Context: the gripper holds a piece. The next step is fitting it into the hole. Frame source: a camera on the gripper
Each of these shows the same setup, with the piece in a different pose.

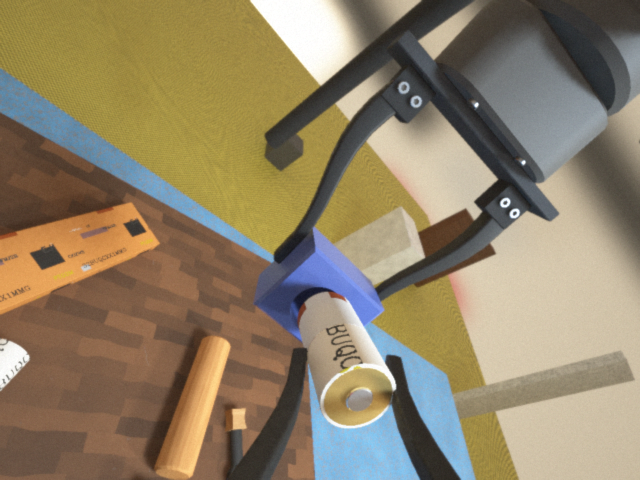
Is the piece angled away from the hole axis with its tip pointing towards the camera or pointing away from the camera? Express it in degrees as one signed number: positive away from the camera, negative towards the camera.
+1
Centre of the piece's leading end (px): (325, 316)
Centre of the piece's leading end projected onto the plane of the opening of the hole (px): (323, 308)

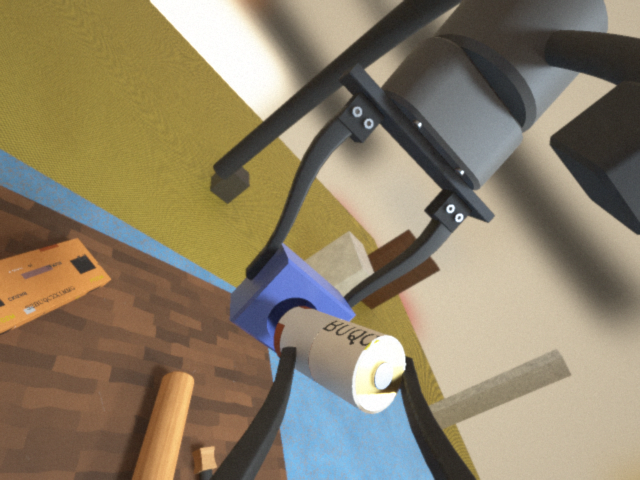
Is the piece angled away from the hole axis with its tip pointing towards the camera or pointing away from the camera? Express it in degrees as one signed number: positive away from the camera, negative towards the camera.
+4
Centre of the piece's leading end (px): (298, 334)
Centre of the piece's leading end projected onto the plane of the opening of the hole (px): (292, 317)

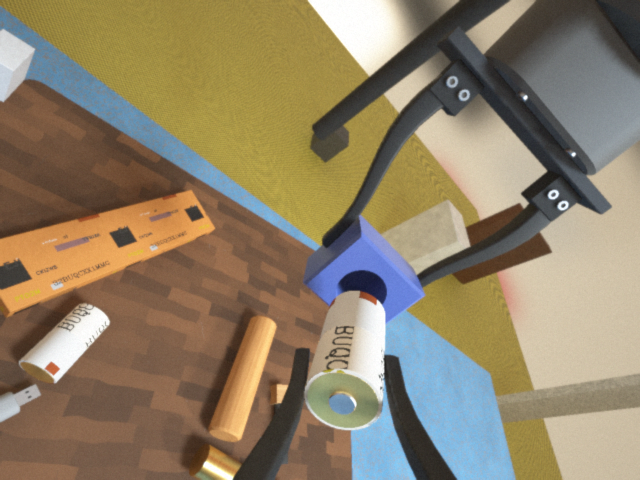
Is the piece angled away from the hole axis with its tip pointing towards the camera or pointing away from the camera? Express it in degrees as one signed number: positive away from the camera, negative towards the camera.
+1
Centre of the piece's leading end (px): (356, 315)
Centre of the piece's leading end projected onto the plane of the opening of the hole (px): (354, 291)

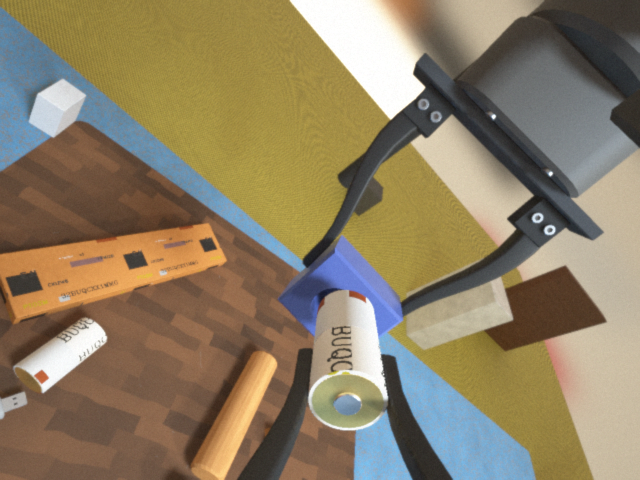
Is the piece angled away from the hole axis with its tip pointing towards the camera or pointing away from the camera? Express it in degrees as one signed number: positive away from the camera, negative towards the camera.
-8
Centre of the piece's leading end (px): (345, 314)
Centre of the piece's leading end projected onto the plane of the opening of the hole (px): (347, 303)

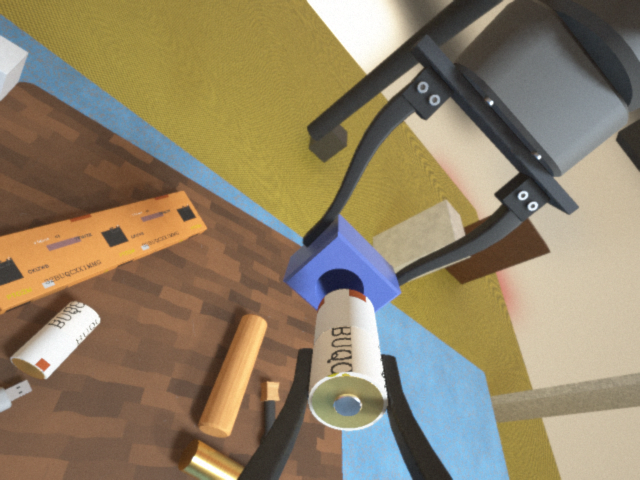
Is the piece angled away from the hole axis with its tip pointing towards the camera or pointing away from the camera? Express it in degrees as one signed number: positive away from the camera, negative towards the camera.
-1
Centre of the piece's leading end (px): (345, 313)
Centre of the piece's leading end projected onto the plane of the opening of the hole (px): (344, 284)
